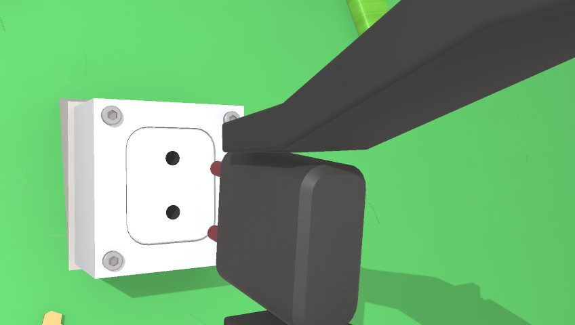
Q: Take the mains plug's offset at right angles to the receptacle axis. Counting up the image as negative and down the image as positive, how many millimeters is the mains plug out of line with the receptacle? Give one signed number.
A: +3.4 mm

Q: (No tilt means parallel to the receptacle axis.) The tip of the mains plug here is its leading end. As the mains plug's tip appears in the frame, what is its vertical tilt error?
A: Tip tilted up
